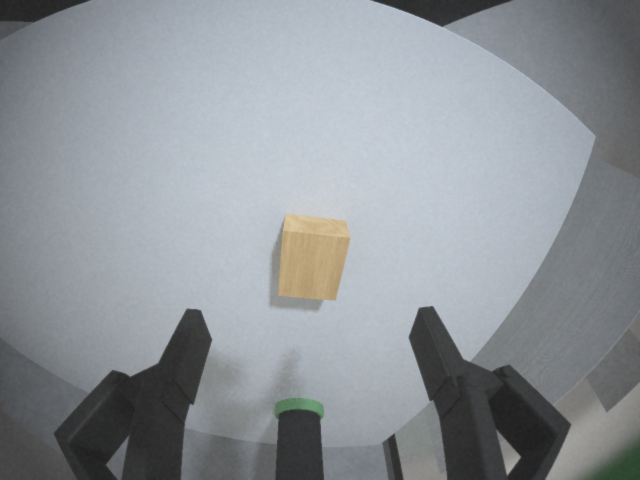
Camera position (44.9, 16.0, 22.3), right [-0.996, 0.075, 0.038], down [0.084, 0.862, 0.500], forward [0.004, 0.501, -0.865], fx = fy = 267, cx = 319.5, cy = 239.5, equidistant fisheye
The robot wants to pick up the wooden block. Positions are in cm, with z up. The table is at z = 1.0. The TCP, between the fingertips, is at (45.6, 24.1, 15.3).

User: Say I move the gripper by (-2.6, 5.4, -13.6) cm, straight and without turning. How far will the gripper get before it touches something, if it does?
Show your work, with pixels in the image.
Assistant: Path of the gripper's tip: (310, 328) to (342, 252)
Height above the table: 14.3 cm to 0.7 cm
After 12.1 cm, a finger hits the wooden block at (287, 268).
Answer: About 12.1 cm
